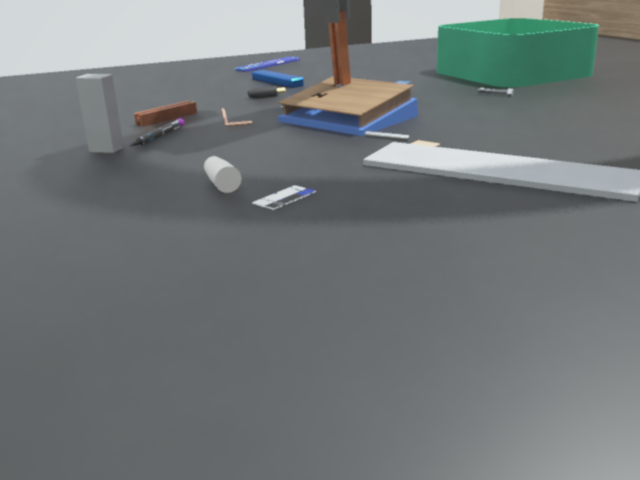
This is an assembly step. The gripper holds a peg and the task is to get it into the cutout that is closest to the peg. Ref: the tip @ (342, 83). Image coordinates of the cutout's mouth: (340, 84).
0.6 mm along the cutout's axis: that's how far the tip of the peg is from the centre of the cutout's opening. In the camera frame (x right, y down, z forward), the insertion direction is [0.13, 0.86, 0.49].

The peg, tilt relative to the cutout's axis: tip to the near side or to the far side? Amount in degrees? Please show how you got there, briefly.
If it were straight, the peg would be seen about 74° from end-on
It's seen about 77° from end-on
Its back end leans 77 - 74 = 3° to the far side, so its tip points to the near side
Answer: 3 degrees to the near side
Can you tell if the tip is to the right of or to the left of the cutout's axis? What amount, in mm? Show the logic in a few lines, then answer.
Tip at (342, 83), cutout at (340, 84)
Gap along the axis ≈ 0.6 mm
Pushed straight in, it lands at (342, 84)
Its miss has a component of 2.7 px right
Scale that way ≈ 0.97 px/mm
Offset = 2.7 / 0.97 = 2.8 mm
Answer: 2.8 mm right
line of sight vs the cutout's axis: 74 degrees
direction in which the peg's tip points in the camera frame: [0.11, 0.89, 0.45]
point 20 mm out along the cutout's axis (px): (337, 65)
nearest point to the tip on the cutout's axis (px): (340, 84)
